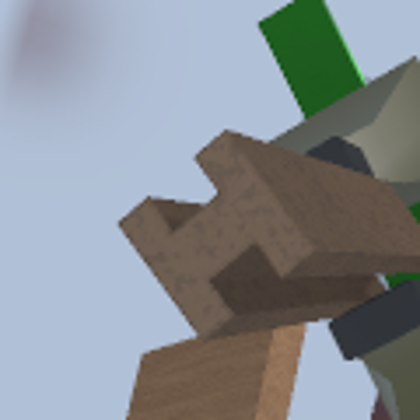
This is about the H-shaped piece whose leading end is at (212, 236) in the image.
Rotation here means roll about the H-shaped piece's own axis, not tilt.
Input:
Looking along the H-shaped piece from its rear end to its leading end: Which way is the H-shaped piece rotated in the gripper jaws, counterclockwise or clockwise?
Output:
clockwise

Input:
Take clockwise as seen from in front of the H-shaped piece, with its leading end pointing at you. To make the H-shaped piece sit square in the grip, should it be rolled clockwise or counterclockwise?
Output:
clockwise

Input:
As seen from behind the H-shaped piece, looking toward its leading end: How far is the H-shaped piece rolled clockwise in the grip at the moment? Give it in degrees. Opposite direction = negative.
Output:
+10

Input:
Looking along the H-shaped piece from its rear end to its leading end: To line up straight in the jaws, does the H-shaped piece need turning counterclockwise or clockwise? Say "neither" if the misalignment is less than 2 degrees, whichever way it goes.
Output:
counterclockwise
